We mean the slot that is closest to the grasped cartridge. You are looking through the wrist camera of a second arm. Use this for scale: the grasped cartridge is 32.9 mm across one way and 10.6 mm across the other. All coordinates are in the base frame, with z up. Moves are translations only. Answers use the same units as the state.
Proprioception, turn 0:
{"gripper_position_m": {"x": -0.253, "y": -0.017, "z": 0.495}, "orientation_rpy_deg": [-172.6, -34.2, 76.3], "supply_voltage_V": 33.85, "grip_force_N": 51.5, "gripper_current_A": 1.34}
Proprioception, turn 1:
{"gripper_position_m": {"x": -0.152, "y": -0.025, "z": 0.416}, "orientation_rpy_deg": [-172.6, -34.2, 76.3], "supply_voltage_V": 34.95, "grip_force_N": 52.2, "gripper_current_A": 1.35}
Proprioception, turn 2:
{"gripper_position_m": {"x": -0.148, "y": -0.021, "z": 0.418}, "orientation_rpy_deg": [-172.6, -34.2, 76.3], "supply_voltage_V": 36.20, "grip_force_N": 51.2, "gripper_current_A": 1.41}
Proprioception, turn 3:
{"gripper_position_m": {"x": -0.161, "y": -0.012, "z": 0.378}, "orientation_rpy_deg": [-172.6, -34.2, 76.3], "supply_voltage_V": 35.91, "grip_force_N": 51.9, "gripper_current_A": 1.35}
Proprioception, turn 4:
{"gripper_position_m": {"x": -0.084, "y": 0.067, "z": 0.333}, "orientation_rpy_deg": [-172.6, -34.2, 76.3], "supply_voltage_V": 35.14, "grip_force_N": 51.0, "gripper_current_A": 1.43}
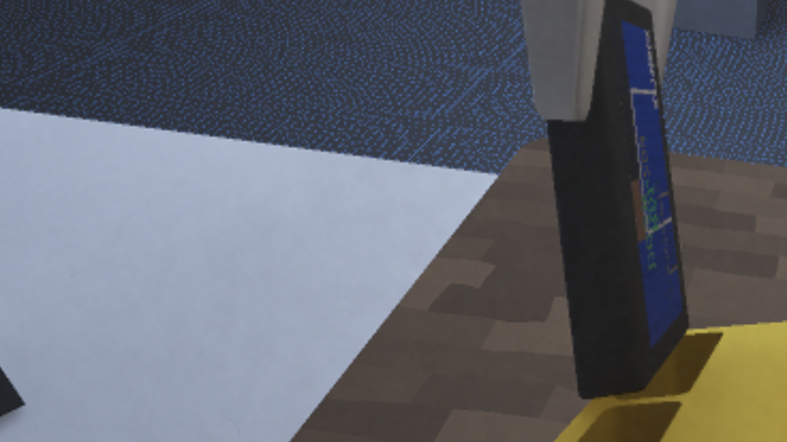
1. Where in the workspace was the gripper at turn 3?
{"x": -0.161, "y": -0.012, "z": 0.378}

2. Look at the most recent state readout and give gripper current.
1.43 A

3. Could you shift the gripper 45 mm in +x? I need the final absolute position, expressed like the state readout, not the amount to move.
{"x": -0.039, "y": 0.067, "z": 0.333}
